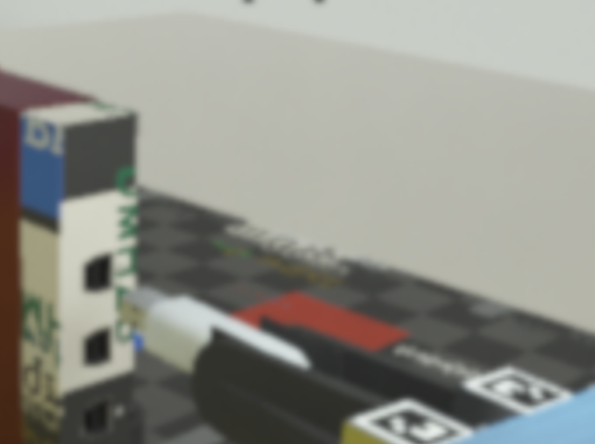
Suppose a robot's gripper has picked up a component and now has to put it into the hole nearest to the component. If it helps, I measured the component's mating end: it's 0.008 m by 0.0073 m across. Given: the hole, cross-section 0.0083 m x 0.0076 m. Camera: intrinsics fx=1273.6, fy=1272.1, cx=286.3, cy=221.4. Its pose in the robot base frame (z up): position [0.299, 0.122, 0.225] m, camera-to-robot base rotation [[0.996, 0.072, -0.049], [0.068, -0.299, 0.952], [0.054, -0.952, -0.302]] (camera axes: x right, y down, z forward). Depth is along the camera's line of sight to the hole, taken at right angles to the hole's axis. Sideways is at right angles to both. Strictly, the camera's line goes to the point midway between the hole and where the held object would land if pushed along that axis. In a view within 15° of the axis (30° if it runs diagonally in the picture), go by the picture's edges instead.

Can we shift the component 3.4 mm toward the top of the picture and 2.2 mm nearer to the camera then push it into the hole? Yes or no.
No. Twist the component 5 degrees anticlockwise, as seen from its back end. Then make that move, and guide it straight in.

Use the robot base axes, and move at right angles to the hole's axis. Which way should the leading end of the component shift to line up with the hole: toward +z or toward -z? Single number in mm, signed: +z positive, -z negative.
+4.1

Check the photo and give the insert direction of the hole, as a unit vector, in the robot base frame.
[-0.77, 0.64, 0.00]

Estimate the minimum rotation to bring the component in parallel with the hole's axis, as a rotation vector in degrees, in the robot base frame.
[-1, -1, 0]

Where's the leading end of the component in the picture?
(131, 306)

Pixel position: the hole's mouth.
(97, 274)

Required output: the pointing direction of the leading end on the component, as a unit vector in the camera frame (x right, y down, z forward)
[-0.71, -0.28, 0.65]

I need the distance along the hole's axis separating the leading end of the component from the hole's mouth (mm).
12.1

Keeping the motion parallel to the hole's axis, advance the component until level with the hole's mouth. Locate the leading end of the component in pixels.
(98, 290)

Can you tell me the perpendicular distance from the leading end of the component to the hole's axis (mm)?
4.1
